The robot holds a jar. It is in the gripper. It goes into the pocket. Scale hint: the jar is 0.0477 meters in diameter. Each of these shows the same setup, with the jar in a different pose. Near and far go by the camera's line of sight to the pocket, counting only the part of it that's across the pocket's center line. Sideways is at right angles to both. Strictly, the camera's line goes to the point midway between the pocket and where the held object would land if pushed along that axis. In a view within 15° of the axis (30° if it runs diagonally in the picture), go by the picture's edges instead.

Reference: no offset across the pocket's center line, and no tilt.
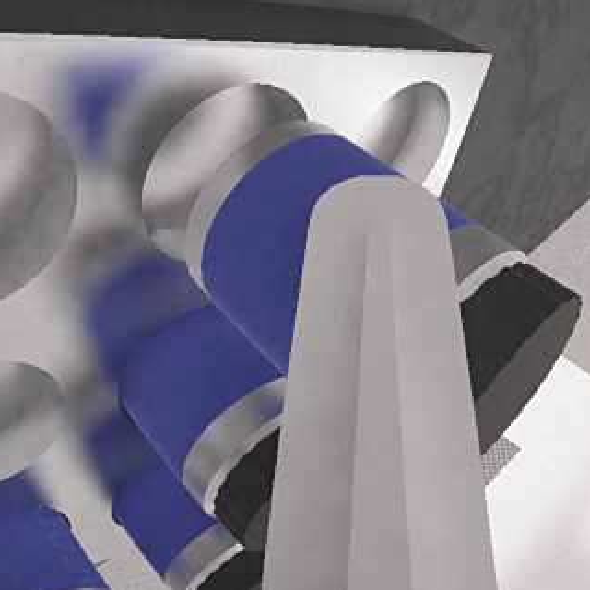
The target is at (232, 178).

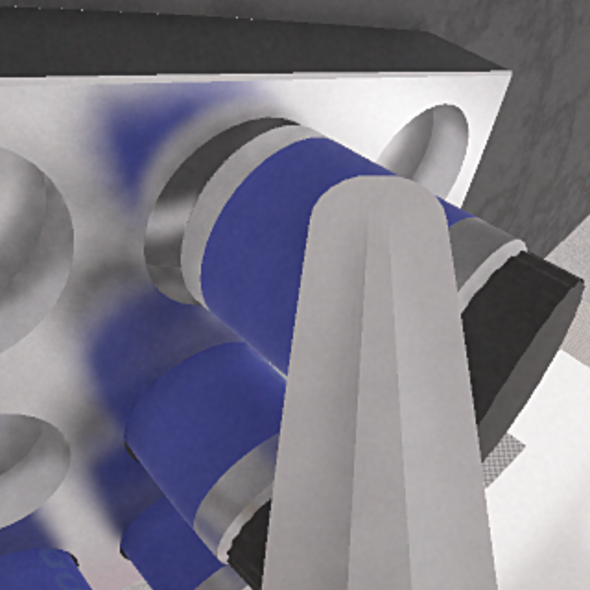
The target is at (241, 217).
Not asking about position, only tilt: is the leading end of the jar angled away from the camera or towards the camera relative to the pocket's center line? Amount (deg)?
Towards, 2.1 degrees

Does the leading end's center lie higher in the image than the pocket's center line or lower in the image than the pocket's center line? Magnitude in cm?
Higher, 0.28 cm

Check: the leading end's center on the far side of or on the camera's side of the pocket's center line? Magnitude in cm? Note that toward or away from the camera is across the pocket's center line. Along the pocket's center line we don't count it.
Far side, 0.20 cm

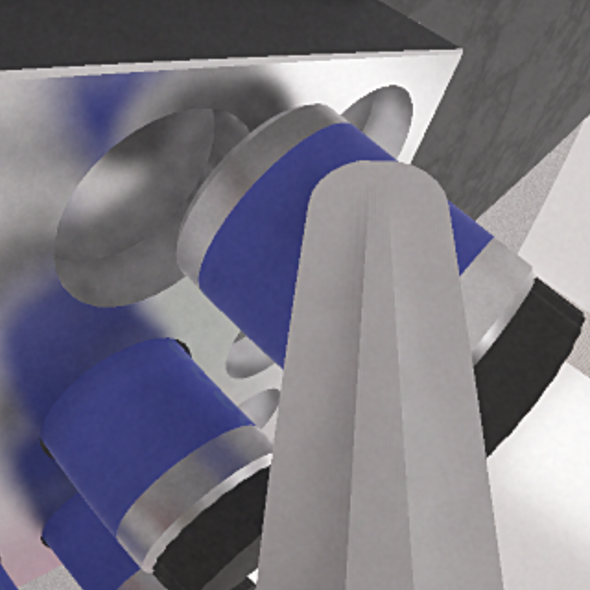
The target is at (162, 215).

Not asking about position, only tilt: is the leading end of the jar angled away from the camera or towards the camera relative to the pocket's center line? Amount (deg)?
Towards, 9.5 degrees

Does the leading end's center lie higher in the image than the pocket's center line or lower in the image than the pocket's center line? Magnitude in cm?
Higher, 1.78 cm

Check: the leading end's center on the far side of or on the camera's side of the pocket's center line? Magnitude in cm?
Far side, 1.01 cm

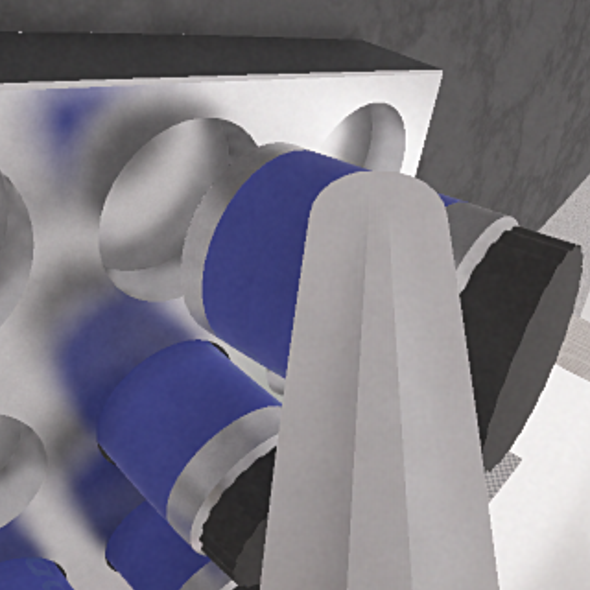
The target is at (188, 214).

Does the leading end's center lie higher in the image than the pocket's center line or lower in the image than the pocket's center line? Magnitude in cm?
Higher, 0.46 cm

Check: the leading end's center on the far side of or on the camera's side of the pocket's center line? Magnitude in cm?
Far side, 0.25 cm

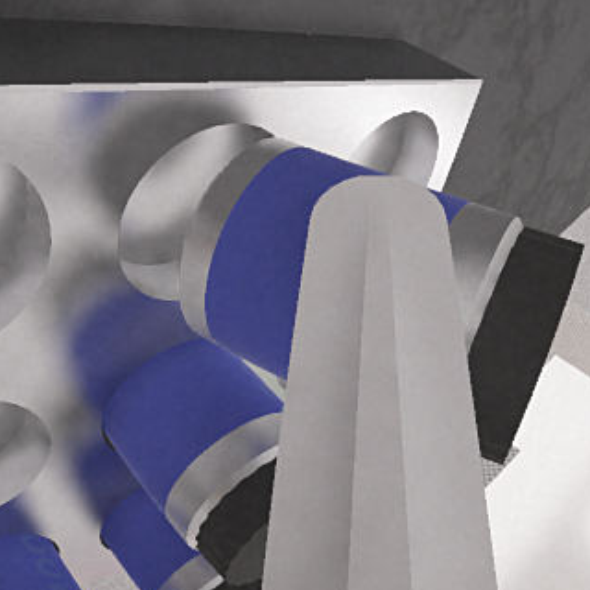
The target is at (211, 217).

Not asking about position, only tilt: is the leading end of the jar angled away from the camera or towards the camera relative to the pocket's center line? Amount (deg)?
Towards, 7.1 degrees

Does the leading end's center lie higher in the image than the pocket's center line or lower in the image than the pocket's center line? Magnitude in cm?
Higher, 0.17 cm

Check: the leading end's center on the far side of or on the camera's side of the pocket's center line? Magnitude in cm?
Camera's side, 0.42 cm

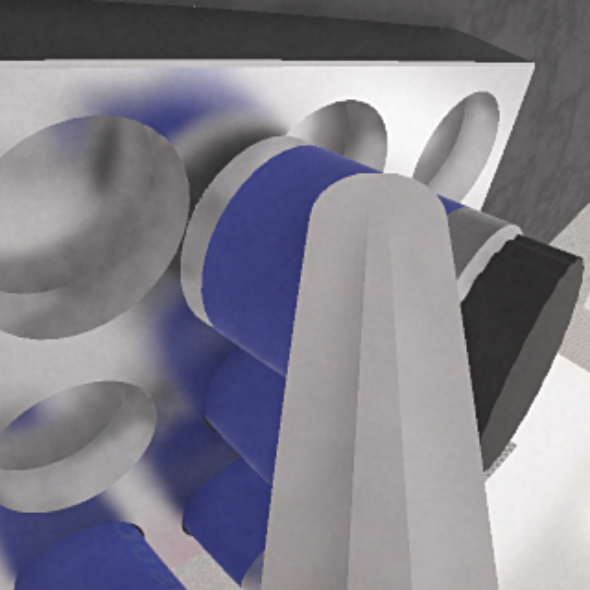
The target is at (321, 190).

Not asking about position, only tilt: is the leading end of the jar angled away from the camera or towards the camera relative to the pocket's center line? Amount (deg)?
Towards, 0.3 degrees

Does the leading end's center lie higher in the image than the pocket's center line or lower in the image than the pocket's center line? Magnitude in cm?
Lower, 1.78 cm

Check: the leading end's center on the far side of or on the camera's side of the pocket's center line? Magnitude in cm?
Camera's side, 1.67 cm
